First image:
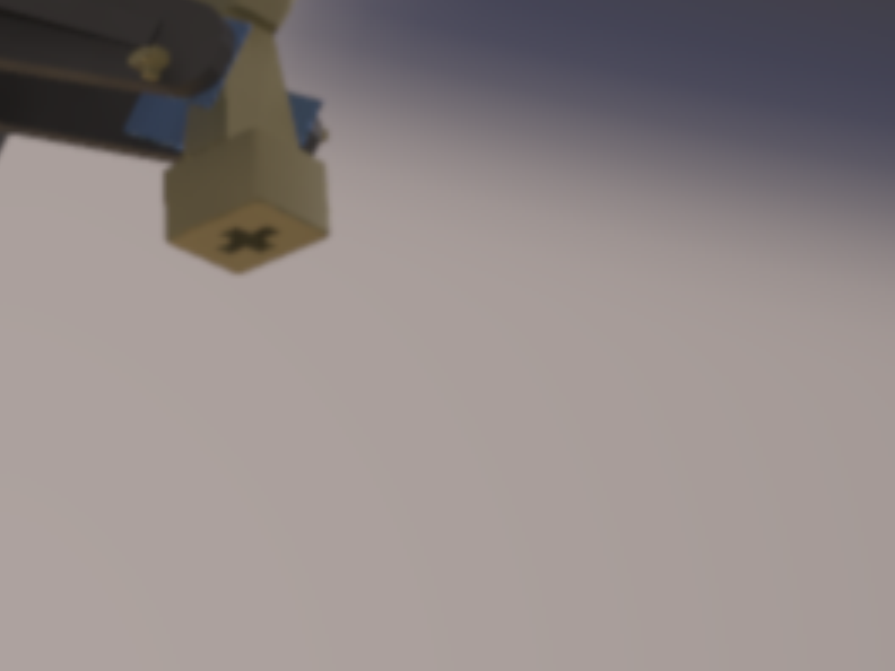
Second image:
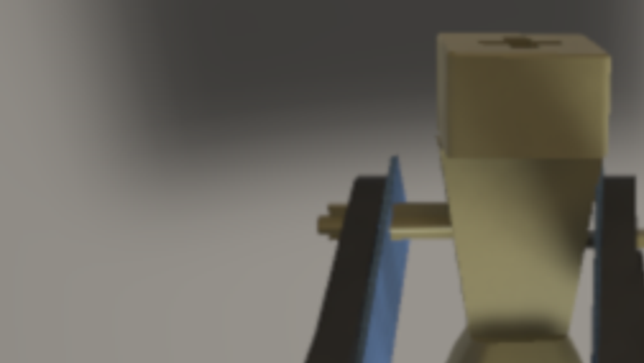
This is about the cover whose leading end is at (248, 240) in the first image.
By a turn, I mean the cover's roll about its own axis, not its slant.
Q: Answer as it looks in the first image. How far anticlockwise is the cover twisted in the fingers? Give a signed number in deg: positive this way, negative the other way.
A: 12
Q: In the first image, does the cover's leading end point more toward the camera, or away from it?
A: Toward
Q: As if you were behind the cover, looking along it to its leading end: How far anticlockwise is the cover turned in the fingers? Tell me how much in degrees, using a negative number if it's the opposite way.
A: -12
